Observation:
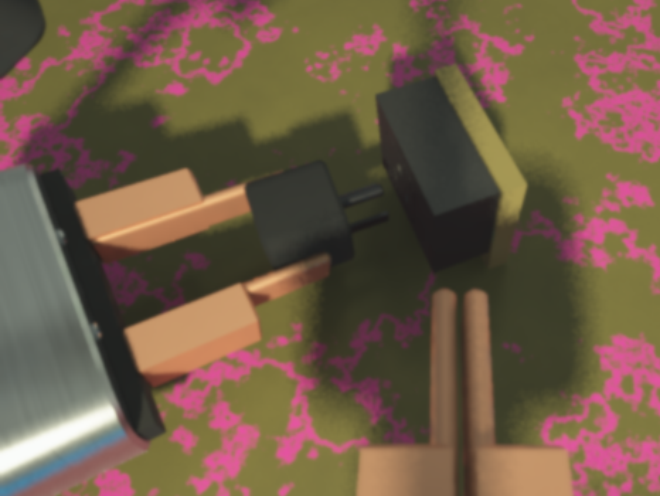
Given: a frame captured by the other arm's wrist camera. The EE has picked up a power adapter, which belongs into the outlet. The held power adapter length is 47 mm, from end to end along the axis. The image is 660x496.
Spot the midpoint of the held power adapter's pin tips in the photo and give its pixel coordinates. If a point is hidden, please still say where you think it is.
(382, 196)
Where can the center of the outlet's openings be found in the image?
(400, 178)
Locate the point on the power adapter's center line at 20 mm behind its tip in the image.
(332, 212)
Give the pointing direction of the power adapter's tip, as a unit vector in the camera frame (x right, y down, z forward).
[0.92, -0.33, 0.23]
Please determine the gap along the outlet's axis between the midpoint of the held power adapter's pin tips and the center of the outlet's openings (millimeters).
9
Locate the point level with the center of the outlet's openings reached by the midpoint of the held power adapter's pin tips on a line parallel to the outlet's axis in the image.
(405, 188)
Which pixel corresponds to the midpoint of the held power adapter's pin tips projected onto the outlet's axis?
(377, 185)
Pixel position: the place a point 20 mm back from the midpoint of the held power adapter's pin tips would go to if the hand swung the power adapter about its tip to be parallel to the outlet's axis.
(332, 213)
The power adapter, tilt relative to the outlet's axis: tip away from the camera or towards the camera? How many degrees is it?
0°
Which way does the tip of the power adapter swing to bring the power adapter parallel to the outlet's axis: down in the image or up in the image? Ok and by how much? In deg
0°
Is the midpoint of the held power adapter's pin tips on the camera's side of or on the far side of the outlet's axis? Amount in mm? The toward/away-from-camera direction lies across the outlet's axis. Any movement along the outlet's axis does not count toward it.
Can't tell exactly from this view: probably between 8 mm to the camera's side and 6 mm to the far side. I'd look again from closer, or from another side.
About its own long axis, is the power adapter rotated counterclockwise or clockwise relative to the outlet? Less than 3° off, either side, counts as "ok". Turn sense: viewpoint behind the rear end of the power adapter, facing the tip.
clockwise
